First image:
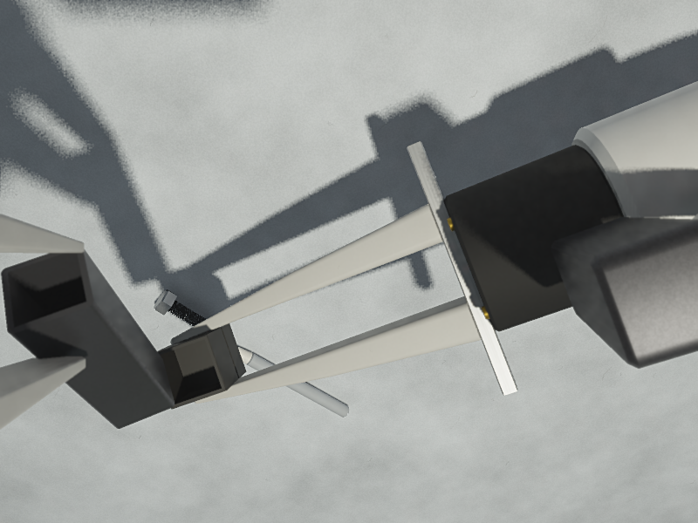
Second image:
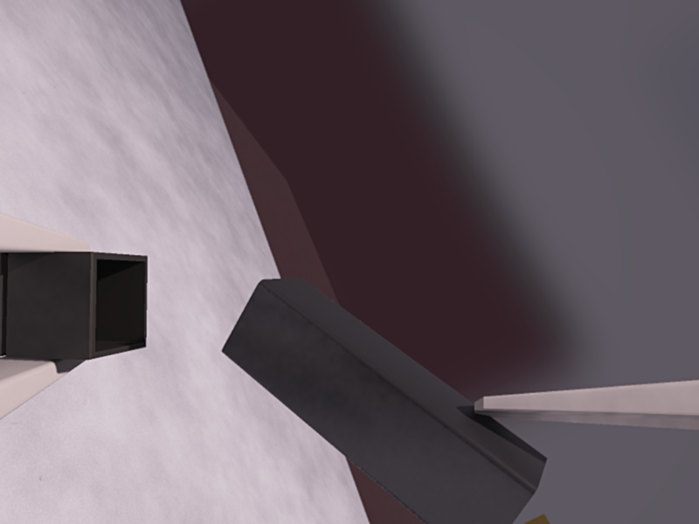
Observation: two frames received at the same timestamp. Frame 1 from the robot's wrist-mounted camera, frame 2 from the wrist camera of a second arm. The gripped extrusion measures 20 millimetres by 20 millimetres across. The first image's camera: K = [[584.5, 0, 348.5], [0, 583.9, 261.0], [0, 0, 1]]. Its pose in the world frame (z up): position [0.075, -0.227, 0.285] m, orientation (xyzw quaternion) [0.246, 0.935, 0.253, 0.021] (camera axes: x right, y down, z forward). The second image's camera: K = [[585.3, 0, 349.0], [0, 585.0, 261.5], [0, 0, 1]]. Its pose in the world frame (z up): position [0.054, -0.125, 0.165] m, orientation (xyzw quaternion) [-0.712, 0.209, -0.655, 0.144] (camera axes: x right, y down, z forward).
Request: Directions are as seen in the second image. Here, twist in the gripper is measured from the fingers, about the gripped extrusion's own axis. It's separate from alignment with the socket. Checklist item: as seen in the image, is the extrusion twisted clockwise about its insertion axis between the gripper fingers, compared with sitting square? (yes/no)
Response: No
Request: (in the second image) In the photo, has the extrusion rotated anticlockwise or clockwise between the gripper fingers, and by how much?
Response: It has rotated 24° anticlockwise between the fingers.
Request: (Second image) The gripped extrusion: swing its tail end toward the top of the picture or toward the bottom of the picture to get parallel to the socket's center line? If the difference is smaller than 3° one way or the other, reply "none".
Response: Up
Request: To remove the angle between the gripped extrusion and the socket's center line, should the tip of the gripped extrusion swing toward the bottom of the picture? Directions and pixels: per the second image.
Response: Yes
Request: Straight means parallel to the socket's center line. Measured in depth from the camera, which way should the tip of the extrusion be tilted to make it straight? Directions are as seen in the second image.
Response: Toward the camera
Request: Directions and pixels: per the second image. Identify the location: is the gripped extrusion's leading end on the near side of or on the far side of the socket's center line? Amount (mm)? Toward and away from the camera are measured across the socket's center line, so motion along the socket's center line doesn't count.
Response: Far side, 6.3 mm
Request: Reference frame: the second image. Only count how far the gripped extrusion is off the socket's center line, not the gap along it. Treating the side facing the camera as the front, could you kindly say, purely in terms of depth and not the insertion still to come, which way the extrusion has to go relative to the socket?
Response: Toward the front
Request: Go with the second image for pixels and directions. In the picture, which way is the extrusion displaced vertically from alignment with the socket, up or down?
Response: Down
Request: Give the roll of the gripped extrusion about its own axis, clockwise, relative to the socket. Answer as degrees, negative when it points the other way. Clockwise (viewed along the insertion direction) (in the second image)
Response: -5
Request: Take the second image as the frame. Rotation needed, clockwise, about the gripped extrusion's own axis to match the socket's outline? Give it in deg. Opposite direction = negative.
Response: 5
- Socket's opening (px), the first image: (189, 372)
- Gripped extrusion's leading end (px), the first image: (139, 391)
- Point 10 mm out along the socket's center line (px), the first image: (180, 377)
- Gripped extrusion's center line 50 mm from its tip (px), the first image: (78, 322)
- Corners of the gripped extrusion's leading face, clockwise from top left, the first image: (105, 377), (161, 356), (175, 406), (116, 430)
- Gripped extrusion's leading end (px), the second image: (263, 313)
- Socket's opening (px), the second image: (122, 303)
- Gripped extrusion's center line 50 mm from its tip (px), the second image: (436, 449)
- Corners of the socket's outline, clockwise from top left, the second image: (96, 258), (145, 261), (144, 342), (95, 352)
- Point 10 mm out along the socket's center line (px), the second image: (161, 304)
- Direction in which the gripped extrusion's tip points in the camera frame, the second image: [-0.77, -0.54, 0.35]
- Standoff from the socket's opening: 33.1 mm
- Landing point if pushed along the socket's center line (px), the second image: (136, 311)
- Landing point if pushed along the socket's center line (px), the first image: (172, 372)
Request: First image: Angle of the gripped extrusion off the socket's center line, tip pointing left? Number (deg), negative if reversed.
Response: 0
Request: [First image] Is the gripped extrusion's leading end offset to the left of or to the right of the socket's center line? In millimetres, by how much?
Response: Left, 6.6 mm
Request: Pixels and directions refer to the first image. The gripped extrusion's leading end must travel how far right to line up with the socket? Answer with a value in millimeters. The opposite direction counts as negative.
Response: 6.6
